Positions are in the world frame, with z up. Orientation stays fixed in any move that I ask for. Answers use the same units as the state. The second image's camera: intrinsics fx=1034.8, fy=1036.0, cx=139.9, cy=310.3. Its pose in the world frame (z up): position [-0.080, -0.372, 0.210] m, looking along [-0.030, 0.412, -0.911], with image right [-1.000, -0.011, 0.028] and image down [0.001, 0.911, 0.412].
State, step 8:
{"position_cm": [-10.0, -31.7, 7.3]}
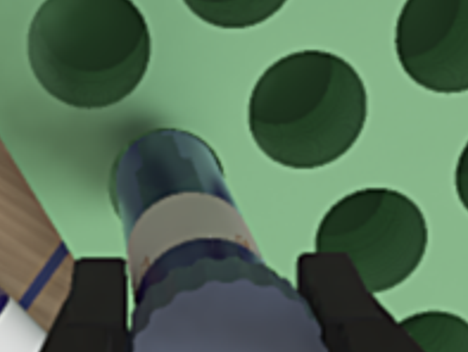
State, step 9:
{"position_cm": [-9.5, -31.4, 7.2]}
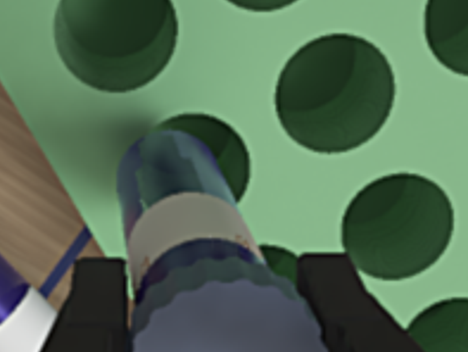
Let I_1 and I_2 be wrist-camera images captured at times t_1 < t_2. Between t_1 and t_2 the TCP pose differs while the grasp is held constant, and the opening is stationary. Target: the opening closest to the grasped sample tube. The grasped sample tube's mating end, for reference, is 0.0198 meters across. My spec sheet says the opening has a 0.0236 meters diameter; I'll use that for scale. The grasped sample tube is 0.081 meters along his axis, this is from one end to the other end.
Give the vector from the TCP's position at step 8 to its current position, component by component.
[0.5, 0.3, -0.1]
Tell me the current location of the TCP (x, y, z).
[-9.5, -31.4, 7.2]
